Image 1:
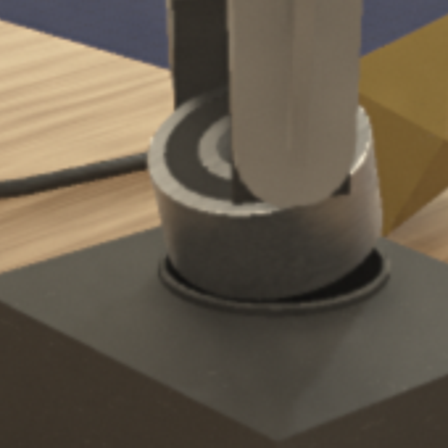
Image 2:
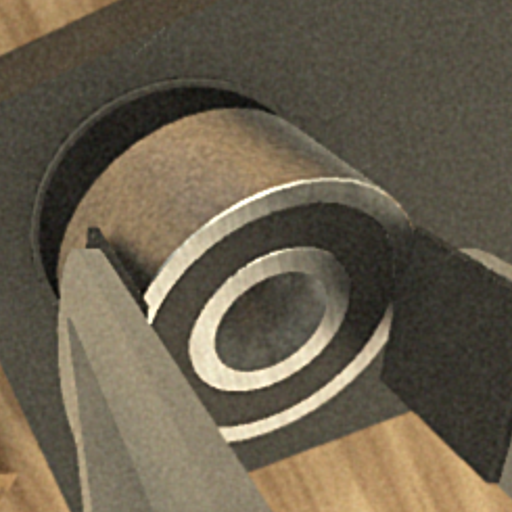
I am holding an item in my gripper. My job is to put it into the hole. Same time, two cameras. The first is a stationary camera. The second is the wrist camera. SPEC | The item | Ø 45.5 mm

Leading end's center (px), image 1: [274, 228]
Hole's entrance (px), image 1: [274, 261]
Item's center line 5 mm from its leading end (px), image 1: [270, 209]
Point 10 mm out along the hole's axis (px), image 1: [274, 217]
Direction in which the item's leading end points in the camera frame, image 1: [0.10, 0.70, 0.70]
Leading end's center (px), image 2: [192, 242]
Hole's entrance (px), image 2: [178, 226]
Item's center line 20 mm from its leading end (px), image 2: [262, 314]
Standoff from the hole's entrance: 0.76 cm
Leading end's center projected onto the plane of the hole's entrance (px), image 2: [178, 227]
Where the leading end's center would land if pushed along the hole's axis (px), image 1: [274, 262]
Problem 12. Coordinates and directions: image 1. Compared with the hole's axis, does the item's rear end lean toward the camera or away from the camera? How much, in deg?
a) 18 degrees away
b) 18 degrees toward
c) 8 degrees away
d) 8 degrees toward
b
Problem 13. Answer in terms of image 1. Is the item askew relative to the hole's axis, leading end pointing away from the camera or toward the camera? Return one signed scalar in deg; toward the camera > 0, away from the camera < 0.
-18
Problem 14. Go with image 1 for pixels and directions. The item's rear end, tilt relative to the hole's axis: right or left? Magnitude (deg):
Left, 8 degrees
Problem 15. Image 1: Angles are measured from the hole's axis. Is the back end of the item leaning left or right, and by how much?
Left, 8°
